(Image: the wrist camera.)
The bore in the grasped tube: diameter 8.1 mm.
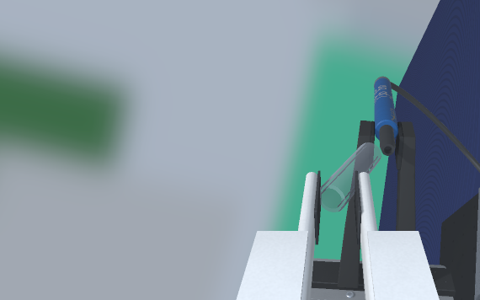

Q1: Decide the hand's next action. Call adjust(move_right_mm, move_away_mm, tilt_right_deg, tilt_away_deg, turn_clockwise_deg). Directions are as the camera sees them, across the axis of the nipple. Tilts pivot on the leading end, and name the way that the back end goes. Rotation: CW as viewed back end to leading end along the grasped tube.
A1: adjust(8.5, 1.0, 17, 3, 0)
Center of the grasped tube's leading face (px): [369, 153]
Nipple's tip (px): [387, 149]
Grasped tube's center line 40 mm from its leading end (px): [337, 191]
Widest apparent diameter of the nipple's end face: 13 px
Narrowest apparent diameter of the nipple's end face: 12 px
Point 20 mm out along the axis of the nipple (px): [389, 168]
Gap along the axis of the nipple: 6.1 mm
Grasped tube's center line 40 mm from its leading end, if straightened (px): [368, 196]
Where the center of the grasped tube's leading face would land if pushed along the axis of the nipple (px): [369, 148]
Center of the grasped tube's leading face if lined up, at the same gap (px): [388, 155]
